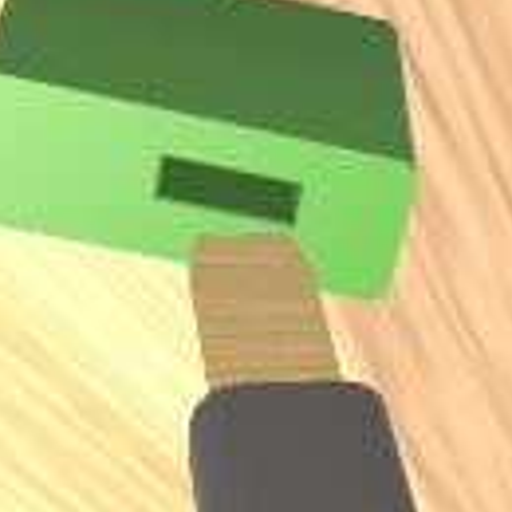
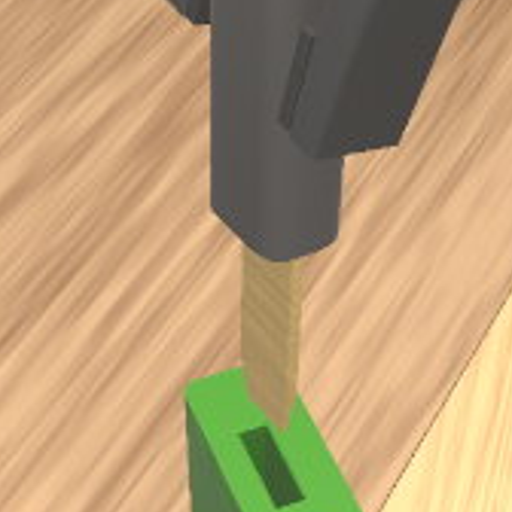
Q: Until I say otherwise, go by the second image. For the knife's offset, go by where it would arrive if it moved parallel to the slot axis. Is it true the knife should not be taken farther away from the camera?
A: Yes
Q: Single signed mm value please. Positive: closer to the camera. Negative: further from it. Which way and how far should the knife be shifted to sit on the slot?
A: 1.6
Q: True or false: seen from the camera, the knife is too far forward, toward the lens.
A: False
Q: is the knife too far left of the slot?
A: yes
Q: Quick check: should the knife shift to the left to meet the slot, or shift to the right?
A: It should shift to the right.
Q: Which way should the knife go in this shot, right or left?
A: It should go right.
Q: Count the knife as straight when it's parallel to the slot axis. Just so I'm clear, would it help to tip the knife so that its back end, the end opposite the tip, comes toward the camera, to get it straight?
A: Yes
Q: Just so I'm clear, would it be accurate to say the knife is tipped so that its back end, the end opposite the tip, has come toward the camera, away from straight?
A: No
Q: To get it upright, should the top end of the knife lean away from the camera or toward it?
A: toward
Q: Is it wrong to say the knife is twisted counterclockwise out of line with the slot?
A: No
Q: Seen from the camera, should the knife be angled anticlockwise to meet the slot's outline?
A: No
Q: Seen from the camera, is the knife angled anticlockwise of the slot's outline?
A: Yes
